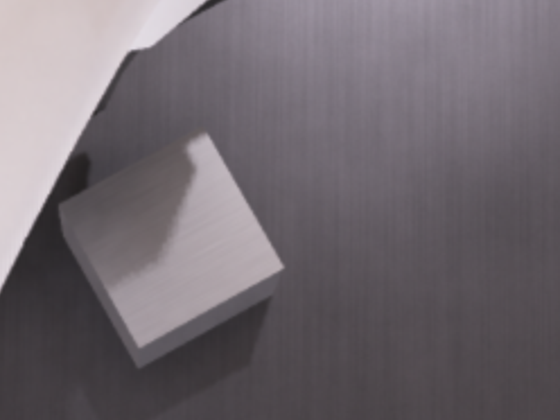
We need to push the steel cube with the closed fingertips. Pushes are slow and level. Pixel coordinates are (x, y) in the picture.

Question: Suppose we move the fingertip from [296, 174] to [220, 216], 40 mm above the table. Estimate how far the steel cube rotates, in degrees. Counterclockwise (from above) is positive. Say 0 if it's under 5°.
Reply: 0
